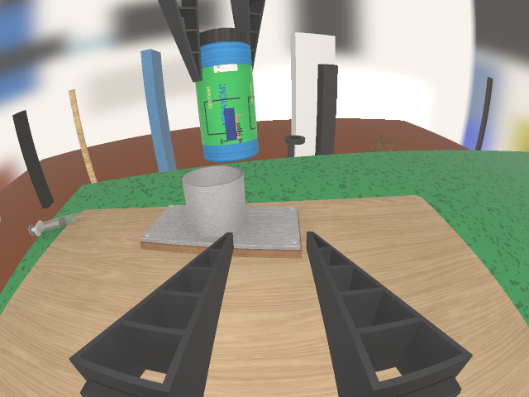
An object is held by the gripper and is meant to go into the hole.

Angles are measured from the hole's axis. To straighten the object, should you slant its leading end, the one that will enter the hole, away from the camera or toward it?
away
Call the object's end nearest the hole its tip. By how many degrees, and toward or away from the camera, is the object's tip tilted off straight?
2 degrees, toward the camera.
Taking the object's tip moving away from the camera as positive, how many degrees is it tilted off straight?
-2°
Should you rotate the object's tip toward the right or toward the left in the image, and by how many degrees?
Toward the left, 2°
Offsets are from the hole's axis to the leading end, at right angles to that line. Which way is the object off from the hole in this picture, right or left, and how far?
Right, 19 mm
